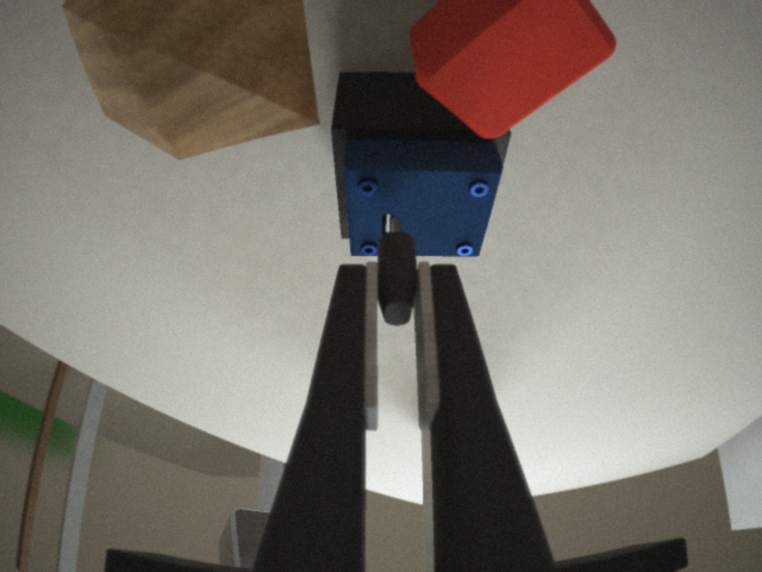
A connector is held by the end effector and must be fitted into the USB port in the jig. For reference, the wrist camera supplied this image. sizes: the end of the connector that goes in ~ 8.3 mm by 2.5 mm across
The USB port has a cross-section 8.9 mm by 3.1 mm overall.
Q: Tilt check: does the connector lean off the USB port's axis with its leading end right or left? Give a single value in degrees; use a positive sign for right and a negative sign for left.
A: 0
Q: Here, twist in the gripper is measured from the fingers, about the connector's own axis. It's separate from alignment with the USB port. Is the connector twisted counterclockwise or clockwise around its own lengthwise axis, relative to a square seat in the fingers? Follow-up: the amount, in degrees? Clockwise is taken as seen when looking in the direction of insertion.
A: clockwise, 2°
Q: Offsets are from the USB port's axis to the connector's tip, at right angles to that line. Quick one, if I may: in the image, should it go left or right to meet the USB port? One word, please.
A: left
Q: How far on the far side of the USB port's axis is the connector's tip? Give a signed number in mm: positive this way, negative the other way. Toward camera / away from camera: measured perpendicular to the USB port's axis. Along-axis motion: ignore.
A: -6.0
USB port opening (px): (388, 225)
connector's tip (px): (395, 228)
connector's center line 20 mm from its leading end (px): (397, 297)
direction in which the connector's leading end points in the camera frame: [0.00, -0.83, 0.56]
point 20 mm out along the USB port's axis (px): (389, 287)
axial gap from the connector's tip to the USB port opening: 6.7 mm
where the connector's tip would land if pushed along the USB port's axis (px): (394, 209)
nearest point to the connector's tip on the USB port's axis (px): (388, 244)
